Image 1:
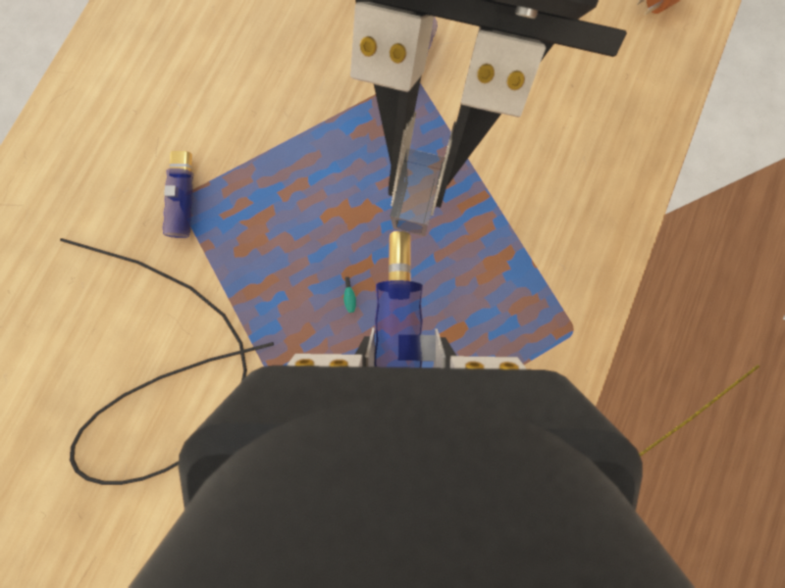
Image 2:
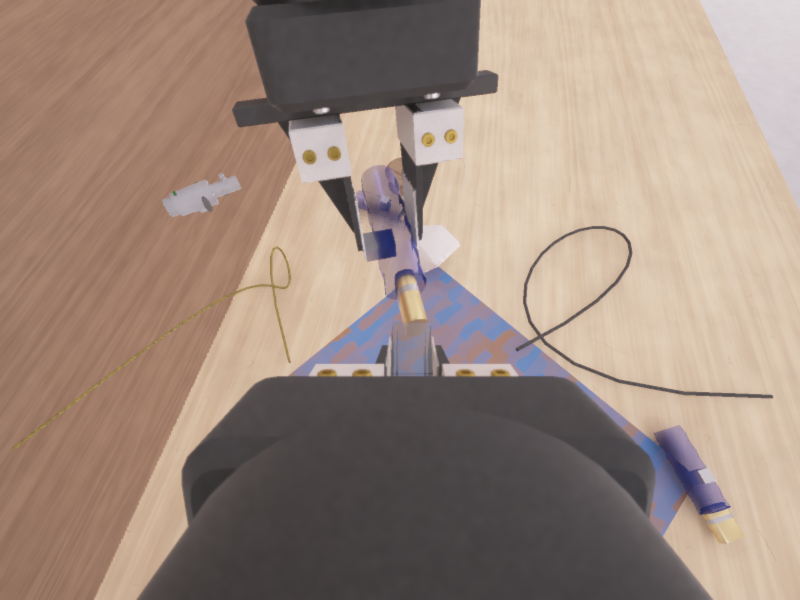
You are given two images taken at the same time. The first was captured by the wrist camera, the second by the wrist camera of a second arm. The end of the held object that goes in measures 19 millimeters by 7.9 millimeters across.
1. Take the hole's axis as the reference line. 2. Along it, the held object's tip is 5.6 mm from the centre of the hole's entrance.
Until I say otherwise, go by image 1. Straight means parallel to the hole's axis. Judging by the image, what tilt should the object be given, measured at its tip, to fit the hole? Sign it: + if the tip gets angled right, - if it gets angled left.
12°
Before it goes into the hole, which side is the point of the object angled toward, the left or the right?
It's angled toward the left.
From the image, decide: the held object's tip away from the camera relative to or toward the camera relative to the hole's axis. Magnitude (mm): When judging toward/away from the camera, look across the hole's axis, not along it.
0.3 mm away
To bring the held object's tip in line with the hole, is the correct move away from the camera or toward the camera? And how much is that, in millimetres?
0.3 mm toward
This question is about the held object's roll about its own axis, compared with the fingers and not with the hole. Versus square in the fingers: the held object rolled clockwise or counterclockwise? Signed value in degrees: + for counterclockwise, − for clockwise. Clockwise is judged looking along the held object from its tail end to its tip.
0
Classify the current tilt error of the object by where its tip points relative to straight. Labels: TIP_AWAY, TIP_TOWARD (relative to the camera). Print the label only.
TIP_AWAY
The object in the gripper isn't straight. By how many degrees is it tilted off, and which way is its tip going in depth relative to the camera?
12°, tip away from the camera
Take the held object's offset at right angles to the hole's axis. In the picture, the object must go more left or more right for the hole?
More right
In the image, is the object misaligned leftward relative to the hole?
Yes
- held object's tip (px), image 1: (400, 239)
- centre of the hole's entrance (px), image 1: (409, 227)
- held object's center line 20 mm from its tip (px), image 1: (399, 290)
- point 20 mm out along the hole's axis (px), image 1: (396, 277)
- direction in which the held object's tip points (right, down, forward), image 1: [0.02, -0.98, 0.19]
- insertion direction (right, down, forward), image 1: [0.24, -0.97, -0.01]
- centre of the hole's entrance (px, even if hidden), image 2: (411, 340)
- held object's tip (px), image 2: (416, 328)
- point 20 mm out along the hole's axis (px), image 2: (410, 298)
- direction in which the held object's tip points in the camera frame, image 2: [0.23, 0.88, -0.42]
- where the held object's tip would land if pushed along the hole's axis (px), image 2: (416, 340)
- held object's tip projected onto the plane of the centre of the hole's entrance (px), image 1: (403, 225)
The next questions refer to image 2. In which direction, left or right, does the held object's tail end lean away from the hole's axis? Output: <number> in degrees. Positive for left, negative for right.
13
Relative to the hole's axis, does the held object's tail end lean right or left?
left
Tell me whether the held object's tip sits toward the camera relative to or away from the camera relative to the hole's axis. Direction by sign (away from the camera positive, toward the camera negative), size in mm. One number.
0.2
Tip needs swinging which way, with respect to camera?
Toward the camera.
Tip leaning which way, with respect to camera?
Away from the camera.
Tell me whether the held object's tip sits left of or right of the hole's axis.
right
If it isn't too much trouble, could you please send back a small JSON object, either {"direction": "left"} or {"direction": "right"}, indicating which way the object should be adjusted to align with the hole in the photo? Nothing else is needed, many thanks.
{"direction": "left"}
